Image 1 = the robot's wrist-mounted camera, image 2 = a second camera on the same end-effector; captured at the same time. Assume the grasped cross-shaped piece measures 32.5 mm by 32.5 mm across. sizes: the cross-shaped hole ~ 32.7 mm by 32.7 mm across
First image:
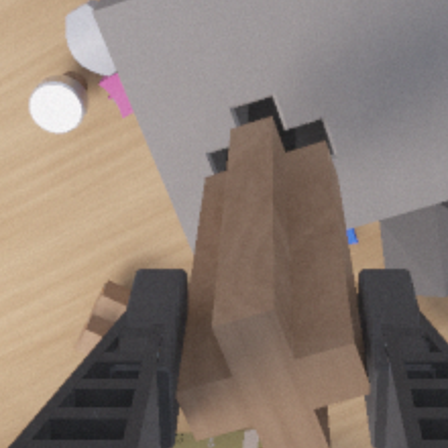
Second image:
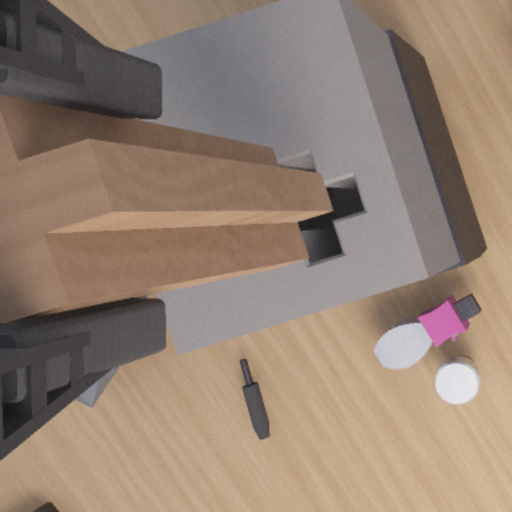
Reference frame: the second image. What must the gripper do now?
Shift the grasped cross-shaped piece 2.2 mm toward the viewer. Then push it straight in.

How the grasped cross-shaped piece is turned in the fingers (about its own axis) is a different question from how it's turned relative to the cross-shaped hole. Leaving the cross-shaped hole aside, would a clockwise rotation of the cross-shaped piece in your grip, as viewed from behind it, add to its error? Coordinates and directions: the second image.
No

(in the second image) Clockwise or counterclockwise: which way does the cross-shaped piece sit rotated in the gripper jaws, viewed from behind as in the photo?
Counterclockwise

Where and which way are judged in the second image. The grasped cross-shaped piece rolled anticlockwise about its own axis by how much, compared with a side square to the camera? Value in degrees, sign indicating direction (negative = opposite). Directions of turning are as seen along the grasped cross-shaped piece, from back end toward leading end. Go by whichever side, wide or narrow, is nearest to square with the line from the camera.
17.3

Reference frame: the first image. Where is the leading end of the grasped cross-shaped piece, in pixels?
(271, 177)

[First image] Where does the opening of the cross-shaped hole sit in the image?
(272, 155)

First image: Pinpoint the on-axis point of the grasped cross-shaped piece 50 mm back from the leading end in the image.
(272, 293)

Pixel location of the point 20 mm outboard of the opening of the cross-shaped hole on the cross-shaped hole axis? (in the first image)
(272, 189)

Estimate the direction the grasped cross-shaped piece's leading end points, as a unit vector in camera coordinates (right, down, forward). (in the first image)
[-0.01, -0.33, 0.95]

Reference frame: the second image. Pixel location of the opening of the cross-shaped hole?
(308, 208)

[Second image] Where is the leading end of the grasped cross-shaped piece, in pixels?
(272, 209)

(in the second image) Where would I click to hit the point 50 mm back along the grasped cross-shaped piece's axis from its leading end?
(140, 208)

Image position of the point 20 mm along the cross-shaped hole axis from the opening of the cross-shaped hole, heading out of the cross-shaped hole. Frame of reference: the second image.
(275, 209)

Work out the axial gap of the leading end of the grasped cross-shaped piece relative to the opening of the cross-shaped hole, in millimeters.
17.4 mm

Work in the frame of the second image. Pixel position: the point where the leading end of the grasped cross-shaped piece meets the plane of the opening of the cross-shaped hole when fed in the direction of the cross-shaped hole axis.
(301, 208)

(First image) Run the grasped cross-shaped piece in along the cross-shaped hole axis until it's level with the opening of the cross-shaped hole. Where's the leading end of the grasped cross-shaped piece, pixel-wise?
(271, 147)
